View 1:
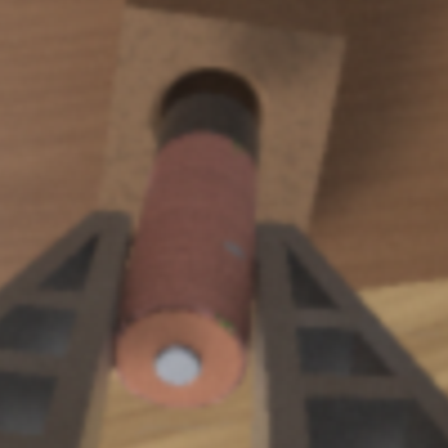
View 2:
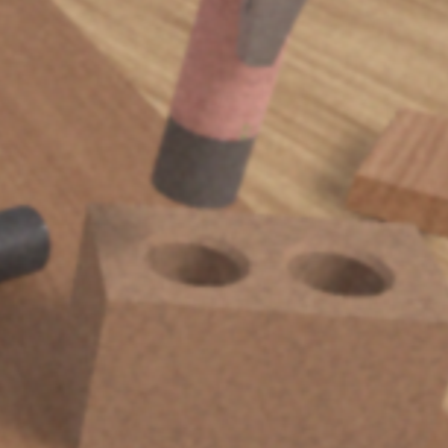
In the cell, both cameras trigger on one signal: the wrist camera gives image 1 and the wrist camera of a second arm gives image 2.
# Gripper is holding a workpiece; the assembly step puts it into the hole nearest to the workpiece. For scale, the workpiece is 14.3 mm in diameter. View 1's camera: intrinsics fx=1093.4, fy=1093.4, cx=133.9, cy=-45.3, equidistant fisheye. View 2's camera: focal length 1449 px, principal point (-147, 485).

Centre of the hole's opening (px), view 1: (210, 118)
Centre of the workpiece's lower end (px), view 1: (209, 136)
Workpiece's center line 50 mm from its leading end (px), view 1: (178, 360)
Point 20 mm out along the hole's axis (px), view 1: (207, 177)
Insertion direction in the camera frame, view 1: [0.09, -0.26, 0.96]
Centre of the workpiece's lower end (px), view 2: (193, 189)
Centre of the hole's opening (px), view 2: (193, 258)
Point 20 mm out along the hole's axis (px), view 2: (219, 147)
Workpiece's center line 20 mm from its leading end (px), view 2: (228, 72)
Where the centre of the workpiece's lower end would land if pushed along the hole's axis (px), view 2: (177, 258)
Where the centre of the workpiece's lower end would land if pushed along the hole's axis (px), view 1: (211, 102)
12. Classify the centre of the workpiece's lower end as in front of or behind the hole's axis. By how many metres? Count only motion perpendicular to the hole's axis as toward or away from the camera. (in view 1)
In front, 0.0028 m
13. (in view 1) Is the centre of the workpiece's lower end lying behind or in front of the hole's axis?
In front
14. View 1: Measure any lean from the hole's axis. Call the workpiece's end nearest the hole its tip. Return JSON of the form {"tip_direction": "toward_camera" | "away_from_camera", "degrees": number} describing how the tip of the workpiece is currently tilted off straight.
{"tip_direction": "toward_camera", "degrees": 3}
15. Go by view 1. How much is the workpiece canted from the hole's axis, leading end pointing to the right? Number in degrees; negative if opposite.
2
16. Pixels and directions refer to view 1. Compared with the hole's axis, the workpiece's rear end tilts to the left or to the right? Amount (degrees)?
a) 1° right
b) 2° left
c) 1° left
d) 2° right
b
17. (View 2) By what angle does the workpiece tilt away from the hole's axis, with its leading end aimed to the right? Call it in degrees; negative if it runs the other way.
-4
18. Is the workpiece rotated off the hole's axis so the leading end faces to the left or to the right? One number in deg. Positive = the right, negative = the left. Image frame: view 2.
-4
